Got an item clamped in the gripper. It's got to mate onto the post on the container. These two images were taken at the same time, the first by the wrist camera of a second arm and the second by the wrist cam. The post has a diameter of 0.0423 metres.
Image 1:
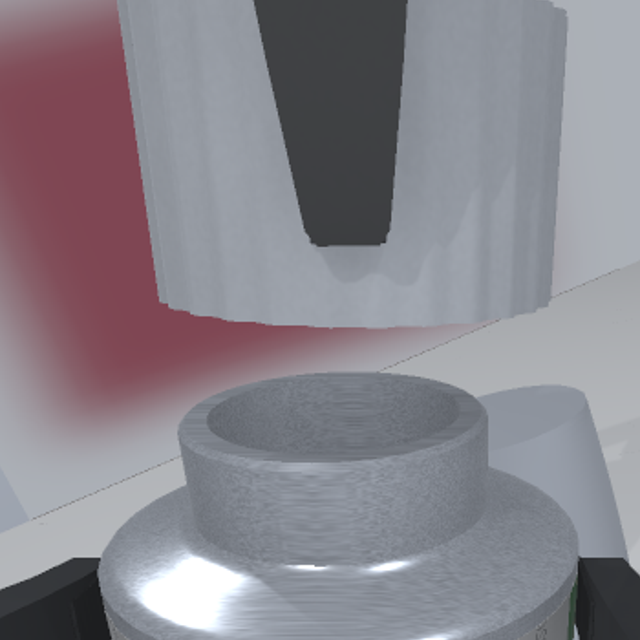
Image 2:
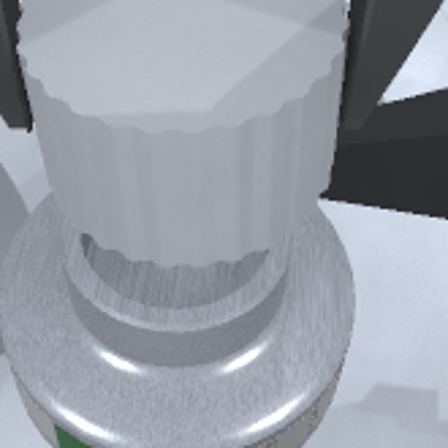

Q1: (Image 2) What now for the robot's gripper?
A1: Swing the item's rear end 2° to the right, pivoting on its leading end. Move the item 2 mm to the left and 4 mm nearer to the camera. Then push it straight on.
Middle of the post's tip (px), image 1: [335, 410]
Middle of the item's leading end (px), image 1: [360, 294]
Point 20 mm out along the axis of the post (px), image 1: [322, 256]
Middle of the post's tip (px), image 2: [176, 223]
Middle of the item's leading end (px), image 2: [189, 148]
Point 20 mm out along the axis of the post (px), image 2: [175, 152]
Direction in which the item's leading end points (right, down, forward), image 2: [0.04, 0.70, 0.71]
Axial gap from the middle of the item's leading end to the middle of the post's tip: 16 mm
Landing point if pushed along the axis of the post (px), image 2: [188, 204]
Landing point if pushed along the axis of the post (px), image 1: [367, 414]
